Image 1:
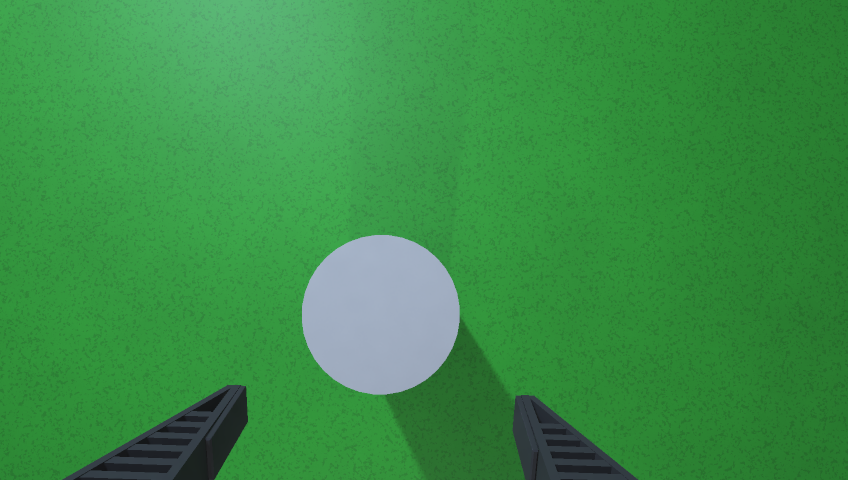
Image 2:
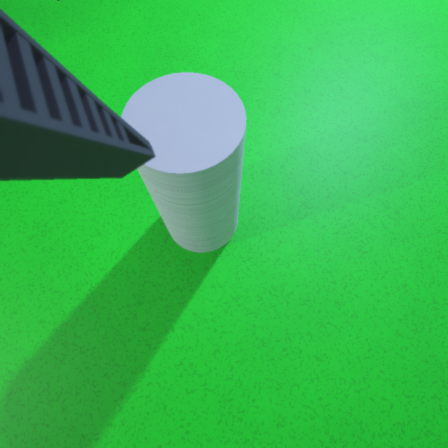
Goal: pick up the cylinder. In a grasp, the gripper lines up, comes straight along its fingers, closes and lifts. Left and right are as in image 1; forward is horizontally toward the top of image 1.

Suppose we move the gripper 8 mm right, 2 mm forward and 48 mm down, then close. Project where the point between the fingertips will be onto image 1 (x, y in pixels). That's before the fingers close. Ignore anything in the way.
(412, 374)

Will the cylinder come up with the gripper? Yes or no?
No

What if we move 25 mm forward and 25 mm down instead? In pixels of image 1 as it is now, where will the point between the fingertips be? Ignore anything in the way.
(387, 311)

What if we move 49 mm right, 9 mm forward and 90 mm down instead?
(506, 342)
